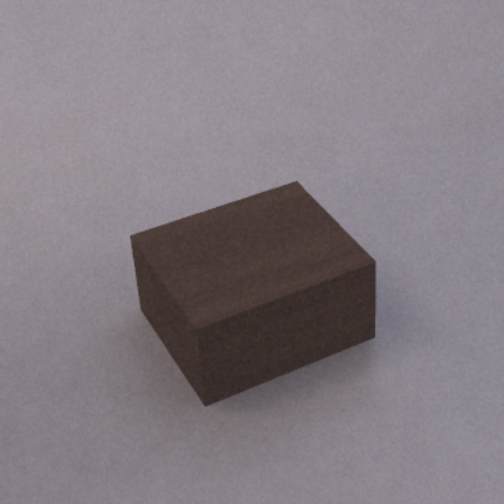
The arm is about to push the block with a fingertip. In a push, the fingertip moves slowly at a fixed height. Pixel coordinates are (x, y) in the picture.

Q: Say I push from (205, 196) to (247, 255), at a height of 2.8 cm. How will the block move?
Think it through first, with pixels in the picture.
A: In the picture, it goes mostly down.
The center of mass is at (253, 286). Projected to the push's height, it's at (252, 269).
The push's line passes through the center of mass.
Pushing down, through the center of mass, slides it with almost no turn.
Answer: It slides along with almost no turn.
